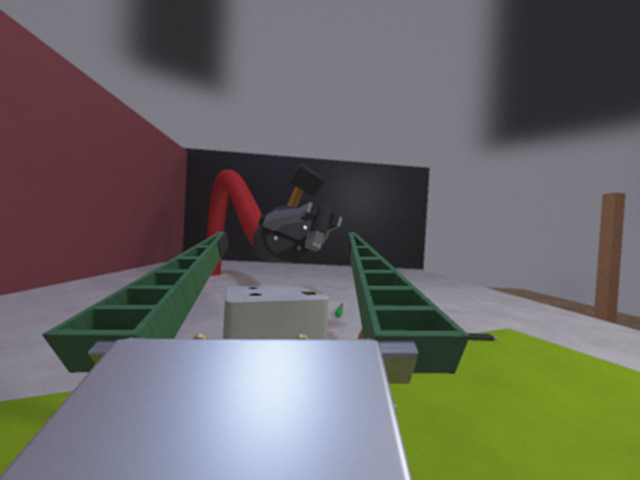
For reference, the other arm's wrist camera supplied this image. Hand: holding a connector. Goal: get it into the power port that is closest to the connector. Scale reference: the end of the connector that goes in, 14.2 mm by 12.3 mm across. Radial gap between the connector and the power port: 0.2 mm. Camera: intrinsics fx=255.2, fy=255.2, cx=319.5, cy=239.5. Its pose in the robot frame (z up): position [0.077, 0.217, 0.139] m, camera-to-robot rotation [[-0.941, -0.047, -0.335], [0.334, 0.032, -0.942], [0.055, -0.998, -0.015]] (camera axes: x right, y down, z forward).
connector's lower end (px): [313, 248]
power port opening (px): [309, 293]
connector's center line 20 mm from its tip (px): [318, 229]
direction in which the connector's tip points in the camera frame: [-0.27, 0.92, -0.30]
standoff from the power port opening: 43 mm
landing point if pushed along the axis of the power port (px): [310, 292]
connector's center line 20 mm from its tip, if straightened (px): [314, 227]
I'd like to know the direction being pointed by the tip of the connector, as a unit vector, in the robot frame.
[0.31, 0.22, -0.92]
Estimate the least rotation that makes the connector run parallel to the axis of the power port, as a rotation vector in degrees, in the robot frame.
[-13, 18, 0]
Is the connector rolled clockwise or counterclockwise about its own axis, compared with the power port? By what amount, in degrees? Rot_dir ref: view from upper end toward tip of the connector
Unclear from this view: probably between 22° clockwise and 11° counterclockwise. A closer look or another angle would help.
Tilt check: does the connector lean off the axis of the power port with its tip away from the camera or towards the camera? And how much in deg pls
18° towards
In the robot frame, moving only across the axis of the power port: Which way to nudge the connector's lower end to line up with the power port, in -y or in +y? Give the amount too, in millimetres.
Hard to tell from this view: probably between 2 mm -y and 9 mm +y. I'd look again from closer, or from another side.
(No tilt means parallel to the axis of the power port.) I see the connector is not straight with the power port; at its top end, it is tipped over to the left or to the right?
It is tipped to the right.
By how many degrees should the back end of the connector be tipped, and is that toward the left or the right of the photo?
13°, toward the left.
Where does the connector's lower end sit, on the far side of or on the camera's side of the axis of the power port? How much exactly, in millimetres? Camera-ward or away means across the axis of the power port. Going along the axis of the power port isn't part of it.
Unclear from this view: somewhere between 0 mm and 18 mm to the far side. A closer look or another angle would help.
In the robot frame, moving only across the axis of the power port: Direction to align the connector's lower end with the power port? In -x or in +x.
+x
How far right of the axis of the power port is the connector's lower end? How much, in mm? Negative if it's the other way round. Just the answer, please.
1
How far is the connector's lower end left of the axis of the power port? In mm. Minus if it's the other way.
-1
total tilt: 22°
